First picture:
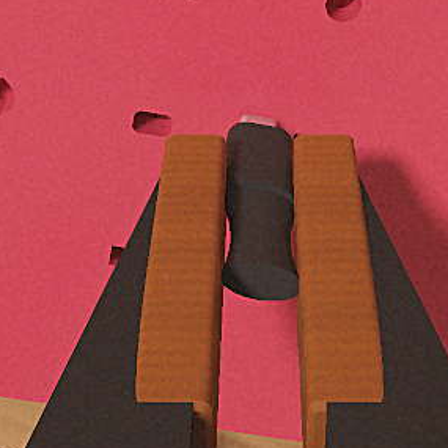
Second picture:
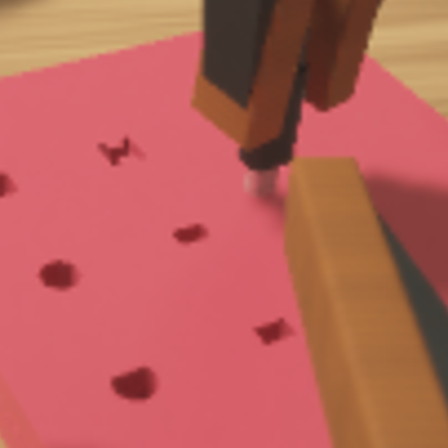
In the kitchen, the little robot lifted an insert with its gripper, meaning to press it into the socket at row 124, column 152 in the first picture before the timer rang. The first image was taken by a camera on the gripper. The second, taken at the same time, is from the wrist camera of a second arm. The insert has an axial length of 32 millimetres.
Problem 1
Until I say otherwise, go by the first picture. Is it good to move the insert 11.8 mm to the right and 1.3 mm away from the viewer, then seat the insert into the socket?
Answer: Not yet. That move goes the wrong way. Shift the insert 11.8 mm to the left and 1.3 mm away from the viewer. Then push it straight in.

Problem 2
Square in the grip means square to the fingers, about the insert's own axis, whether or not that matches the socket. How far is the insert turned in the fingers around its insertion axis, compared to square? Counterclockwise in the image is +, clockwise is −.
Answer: -12°

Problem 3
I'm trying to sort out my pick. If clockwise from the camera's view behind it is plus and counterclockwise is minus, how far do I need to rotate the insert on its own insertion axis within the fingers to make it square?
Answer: -12°
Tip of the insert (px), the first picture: (257, 125)
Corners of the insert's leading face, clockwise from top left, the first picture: (241, 112), (278, 119), (273, 138), (237, 132)
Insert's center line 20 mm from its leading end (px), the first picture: (259, 213)
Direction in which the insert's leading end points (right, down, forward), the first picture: [-0.01, -0.41, 0.91]
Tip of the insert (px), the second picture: (260, 188)
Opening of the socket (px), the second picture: (191, 234)
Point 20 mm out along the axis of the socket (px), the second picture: (210, 97)
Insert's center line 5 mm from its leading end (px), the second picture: (265, 156)
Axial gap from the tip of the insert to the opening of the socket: 1.3 mm
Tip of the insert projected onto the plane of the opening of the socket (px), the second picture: (258, 196)
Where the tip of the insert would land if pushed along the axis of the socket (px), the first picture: (257, 120)
